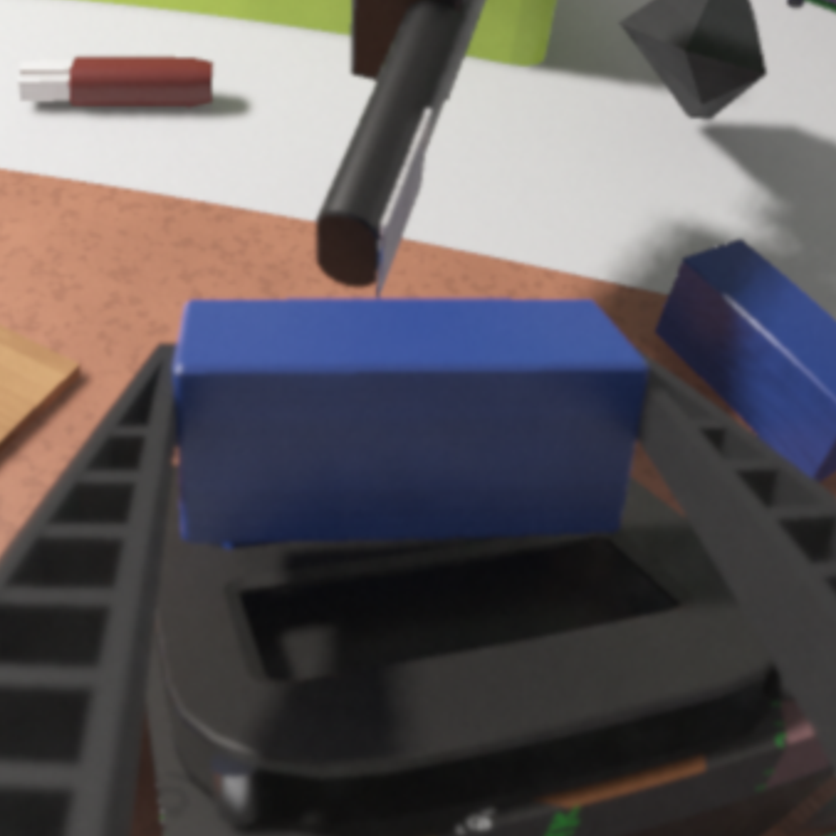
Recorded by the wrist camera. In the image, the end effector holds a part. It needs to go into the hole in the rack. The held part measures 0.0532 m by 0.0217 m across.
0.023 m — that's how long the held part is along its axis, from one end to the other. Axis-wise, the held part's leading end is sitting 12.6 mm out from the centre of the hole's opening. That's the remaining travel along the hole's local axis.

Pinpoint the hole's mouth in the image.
[459, 596]

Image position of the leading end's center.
[397, 494]

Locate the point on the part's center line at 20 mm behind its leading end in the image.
[406, 348]

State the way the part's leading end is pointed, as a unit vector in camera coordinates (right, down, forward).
[0.00, 0.91, 0.42]

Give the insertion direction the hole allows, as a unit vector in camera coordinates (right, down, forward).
[0.05, 0.95, 0.30]

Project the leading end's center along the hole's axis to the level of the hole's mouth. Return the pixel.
[396, 582]

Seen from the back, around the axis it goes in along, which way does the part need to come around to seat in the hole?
Counterclockwise

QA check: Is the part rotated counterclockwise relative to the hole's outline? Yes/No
No

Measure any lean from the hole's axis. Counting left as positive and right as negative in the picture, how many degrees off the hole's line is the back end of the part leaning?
-4°

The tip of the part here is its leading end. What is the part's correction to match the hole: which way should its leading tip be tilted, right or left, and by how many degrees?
Right, 4 degrees

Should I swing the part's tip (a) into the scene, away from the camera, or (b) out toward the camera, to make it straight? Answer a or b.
b

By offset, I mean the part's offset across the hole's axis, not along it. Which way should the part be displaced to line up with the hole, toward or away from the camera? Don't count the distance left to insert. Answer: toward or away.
toward

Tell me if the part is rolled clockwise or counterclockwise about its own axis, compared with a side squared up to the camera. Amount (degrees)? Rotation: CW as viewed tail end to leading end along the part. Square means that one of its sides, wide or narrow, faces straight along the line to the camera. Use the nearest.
counterclockwise, 9°
